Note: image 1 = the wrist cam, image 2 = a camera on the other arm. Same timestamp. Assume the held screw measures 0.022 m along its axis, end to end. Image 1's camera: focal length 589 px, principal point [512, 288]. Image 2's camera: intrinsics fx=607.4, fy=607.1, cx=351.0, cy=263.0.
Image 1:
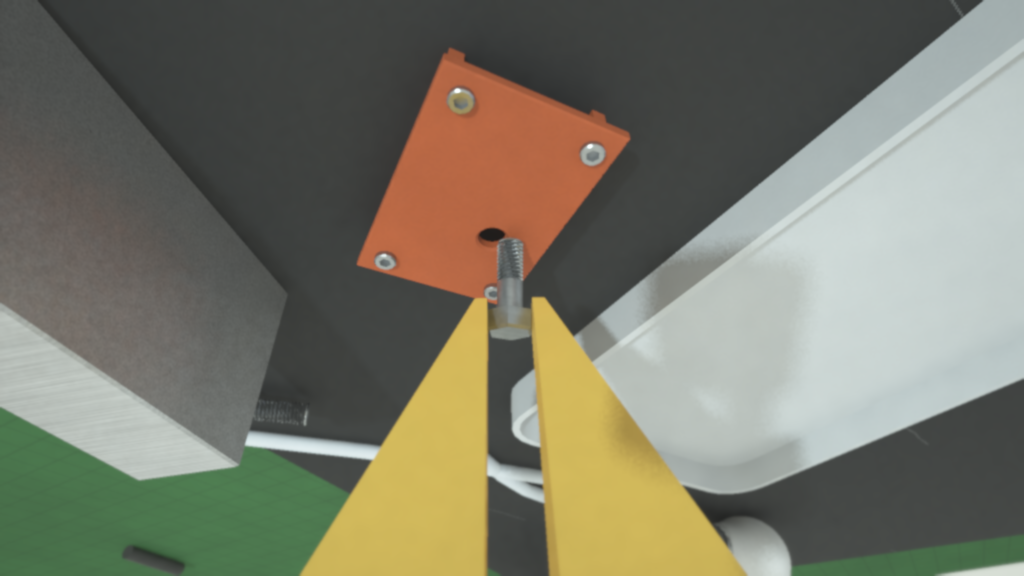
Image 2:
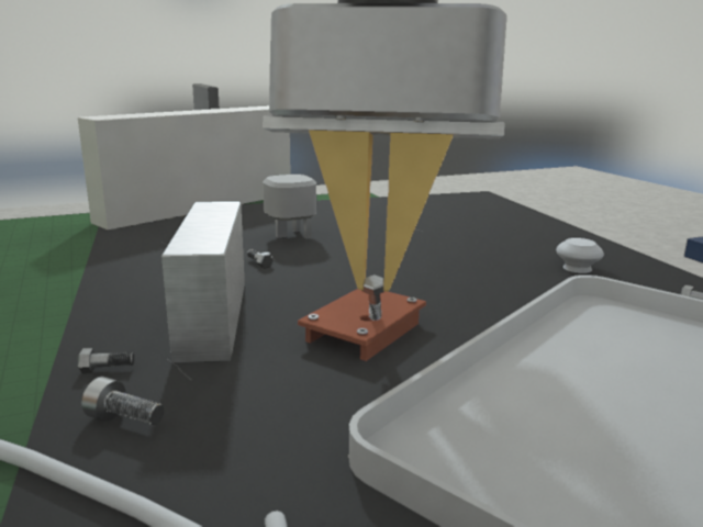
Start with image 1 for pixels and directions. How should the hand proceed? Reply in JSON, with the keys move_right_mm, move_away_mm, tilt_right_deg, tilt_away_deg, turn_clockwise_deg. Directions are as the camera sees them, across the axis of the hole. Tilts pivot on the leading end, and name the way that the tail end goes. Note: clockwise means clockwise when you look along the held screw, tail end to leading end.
{"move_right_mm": -4.1, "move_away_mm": -0.1, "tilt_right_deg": 2, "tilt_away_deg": -18, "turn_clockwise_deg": 0}
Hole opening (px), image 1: [492, 239]
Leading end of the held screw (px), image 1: [510, 242]
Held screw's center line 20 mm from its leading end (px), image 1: [509, 325]
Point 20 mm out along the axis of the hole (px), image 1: [492, 308]
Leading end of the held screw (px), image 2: [375, 316]
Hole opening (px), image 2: [367, 318]
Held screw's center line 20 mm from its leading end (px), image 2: [374, 284]
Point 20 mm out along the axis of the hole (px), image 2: [367, 279]
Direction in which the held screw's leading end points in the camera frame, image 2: [0.06, 0.81, 0.59]
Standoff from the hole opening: 0.10 cm
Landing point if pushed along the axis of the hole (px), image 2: [375, 318]
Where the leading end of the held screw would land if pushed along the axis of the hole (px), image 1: [510, 239]
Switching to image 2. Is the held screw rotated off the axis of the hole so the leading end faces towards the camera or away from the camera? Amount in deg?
Away, 17.7°
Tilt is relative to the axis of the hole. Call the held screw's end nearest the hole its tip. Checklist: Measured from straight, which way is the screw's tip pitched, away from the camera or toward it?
The tip is pitched 17.7° away from the camera.
